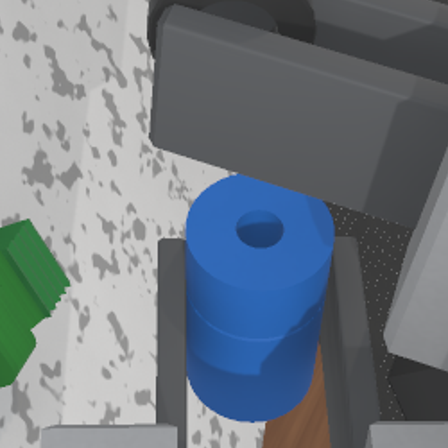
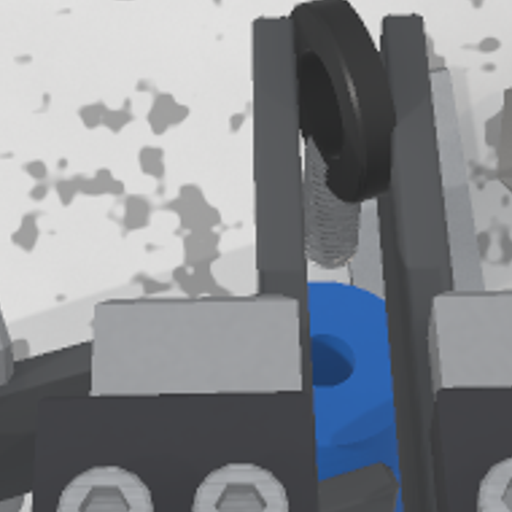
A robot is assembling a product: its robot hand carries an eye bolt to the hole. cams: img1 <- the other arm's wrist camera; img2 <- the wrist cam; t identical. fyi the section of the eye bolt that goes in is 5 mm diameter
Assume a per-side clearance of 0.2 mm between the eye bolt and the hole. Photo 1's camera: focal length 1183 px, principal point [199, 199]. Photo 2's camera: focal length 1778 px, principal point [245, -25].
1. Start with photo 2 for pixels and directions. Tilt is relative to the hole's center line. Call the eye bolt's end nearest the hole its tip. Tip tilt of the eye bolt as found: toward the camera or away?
As found, the tip is tilted 3° toward the camera.
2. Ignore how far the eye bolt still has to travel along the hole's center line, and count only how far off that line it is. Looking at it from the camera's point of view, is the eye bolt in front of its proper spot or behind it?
behind
